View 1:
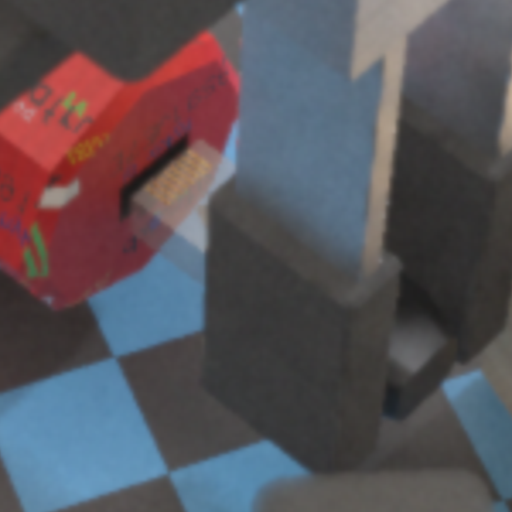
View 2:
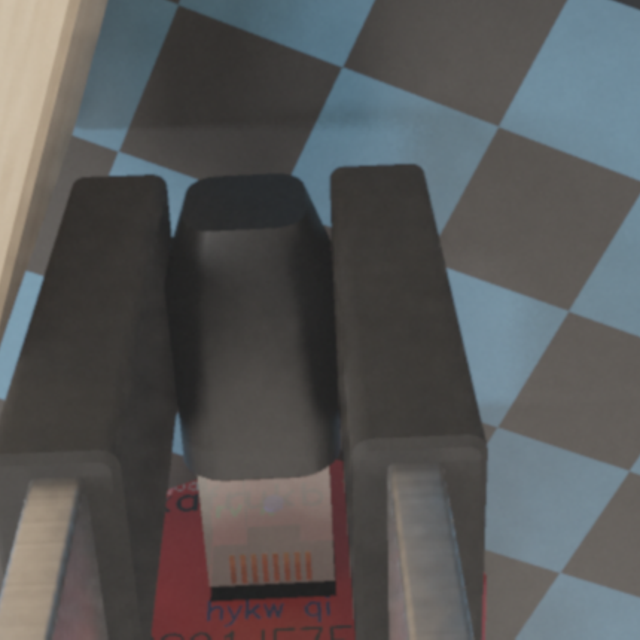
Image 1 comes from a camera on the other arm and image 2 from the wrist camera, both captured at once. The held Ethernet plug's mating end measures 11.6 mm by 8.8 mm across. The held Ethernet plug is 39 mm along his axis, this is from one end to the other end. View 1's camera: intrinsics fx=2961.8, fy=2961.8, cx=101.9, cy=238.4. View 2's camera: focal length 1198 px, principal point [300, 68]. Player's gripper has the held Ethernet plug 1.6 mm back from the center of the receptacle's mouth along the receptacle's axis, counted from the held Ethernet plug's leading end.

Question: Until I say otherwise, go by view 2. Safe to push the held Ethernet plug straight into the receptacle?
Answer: Yes. It's lined up and straight, so push it straight in.
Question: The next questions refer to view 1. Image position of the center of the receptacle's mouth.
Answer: [154, 177]
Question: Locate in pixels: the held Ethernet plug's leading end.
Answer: [164, 184]
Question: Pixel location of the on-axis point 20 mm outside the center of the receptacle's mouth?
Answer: [284, 274]
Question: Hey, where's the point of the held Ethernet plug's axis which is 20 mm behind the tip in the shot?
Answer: [295, 281]
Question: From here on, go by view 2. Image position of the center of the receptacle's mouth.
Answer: [273, 570]
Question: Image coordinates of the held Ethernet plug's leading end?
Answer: [272, 557]
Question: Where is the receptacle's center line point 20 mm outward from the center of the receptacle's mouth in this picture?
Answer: [261, 403]
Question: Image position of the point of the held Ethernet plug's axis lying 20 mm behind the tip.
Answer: [259, 389]
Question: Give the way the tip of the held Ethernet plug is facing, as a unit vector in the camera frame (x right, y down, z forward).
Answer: [0.05, 0.91, 0.41]
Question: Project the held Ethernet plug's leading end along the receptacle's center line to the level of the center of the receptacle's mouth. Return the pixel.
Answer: [273, 570]
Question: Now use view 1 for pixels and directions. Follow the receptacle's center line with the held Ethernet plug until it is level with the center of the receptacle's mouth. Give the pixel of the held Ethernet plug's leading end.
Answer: [154, 177]
